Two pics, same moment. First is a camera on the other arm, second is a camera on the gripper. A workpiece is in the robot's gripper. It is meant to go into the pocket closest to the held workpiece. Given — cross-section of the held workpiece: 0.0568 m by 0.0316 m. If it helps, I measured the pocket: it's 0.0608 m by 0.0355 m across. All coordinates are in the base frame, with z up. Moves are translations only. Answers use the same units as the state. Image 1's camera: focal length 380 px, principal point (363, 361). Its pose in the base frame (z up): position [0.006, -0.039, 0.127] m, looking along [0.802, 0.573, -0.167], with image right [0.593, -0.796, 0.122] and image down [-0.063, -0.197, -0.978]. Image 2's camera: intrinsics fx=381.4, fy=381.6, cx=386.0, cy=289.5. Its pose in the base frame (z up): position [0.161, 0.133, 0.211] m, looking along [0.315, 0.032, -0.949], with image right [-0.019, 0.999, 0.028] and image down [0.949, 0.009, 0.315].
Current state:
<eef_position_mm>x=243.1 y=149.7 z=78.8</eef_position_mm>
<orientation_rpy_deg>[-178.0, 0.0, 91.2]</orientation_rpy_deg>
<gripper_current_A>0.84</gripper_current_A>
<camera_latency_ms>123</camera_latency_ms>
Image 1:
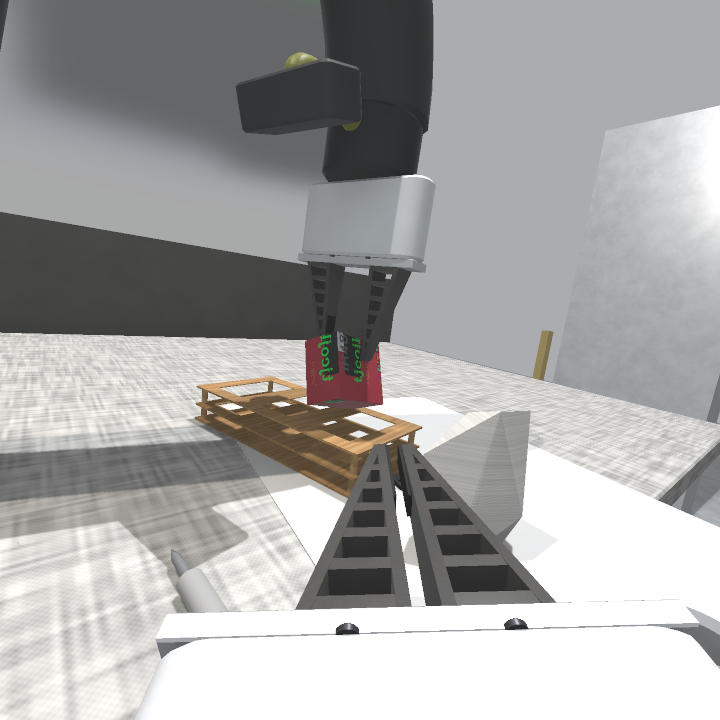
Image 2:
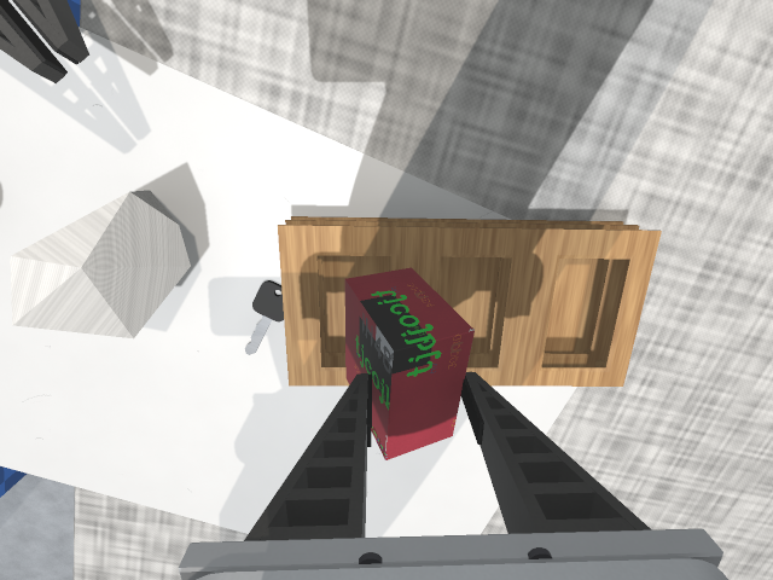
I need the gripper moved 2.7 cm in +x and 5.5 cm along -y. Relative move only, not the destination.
x=27.0 y=-55.0 z=0.0
